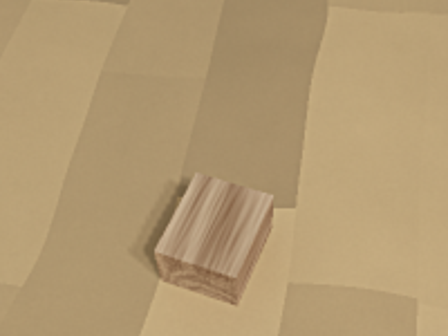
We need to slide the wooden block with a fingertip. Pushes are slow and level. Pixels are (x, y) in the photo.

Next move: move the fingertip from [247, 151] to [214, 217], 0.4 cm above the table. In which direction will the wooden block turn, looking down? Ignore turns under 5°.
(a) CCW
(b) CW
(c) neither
a
